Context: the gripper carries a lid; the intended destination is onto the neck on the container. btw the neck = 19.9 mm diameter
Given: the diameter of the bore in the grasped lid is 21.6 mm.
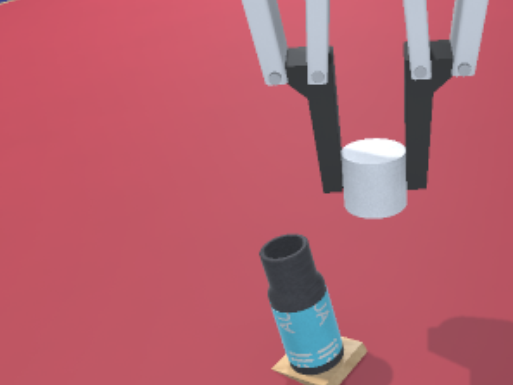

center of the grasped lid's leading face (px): (375, 204)
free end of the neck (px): (283, 246)
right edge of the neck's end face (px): (307, 240)
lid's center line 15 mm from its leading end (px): (374, 170)
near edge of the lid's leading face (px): (381, 218)
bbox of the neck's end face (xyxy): [259, 233, 308, 261]
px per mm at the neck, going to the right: 2.6
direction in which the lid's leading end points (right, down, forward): [0.06, 0.90, 0.43]
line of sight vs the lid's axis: 62.3°
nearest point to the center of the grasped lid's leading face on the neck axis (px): (282, 242)
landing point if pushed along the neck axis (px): (376, 208)
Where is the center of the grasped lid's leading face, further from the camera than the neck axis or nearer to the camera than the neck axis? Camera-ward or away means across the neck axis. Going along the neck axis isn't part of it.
further
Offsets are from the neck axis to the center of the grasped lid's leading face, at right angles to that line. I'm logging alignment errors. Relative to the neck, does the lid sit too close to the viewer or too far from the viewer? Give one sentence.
It sits too far from the viewer.
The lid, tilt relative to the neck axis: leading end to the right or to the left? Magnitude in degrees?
9.3° left
